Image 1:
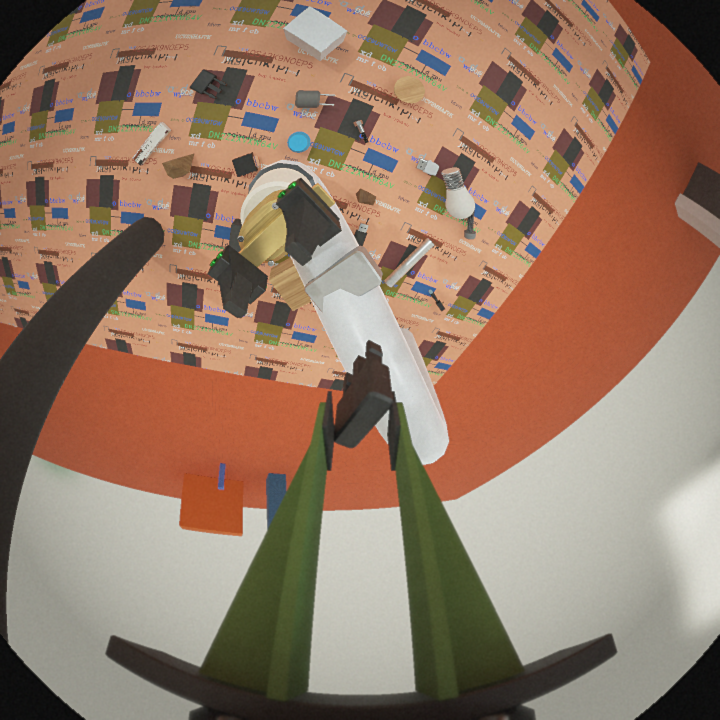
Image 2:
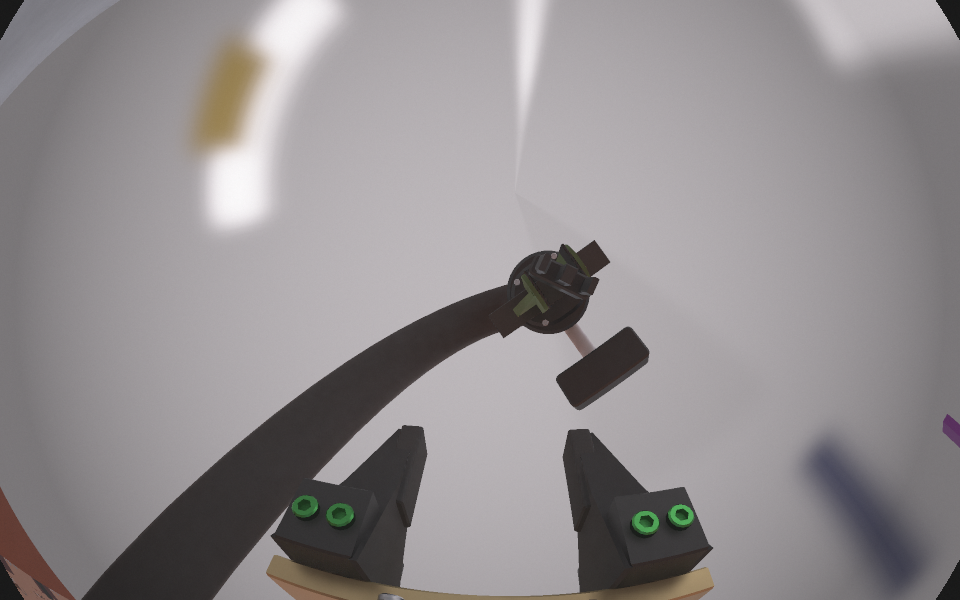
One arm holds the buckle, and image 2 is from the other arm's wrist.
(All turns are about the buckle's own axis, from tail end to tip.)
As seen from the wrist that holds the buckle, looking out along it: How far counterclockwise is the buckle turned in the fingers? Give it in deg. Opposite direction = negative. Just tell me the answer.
-29.6
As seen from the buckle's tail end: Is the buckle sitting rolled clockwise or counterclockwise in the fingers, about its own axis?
Clockwise
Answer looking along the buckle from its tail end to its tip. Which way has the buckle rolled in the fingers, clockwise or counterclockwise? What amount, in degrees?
Clockwise, 29.6°
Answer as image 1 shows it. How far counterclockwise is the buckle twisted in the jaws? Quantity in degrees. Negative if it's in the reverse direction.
-29.6
